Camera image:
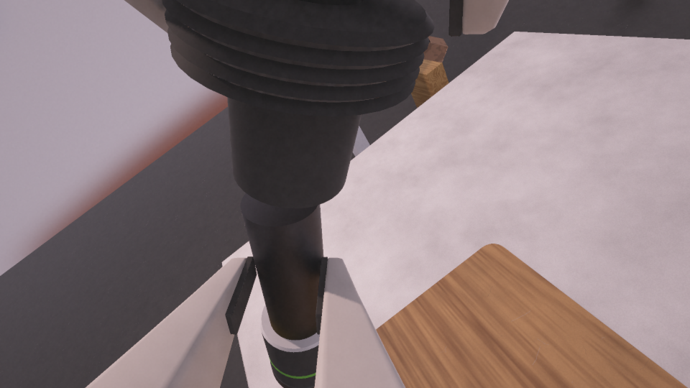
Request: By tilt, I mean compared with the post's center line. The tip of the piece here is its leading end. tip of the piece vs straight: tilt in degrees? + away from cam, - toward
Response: +7.7°
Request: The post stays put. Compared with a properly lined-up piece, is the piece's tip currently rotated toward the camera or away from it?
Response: The tip is rotated 7.7° away from the camera.
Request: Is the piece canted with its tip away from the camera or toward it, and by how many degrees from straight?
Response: Tip away from the camera, 7.7°
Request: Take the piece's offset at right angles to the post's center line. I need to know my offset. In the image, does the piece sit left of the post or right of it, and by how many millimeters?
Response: Right of it, 3.0 mm
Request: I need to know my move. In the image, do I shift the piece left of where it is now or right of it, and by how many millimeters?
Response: Left of it, 3.0 mm
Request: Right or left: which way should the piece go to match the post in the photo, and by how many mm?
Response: Left, 3.0 mm
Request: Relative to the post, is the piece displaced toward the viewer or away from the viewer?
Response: Away from the viewer
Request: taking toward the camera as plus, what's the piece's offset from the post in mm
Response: -1.3 mm
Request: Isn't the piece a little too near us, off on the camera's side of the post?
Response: No
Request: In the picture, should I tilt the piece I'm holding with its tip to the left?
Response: No
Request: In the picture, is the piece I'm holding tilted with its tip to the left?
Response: Yes
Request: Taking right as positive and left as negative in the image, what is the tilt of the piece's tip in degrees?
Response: -9.2°
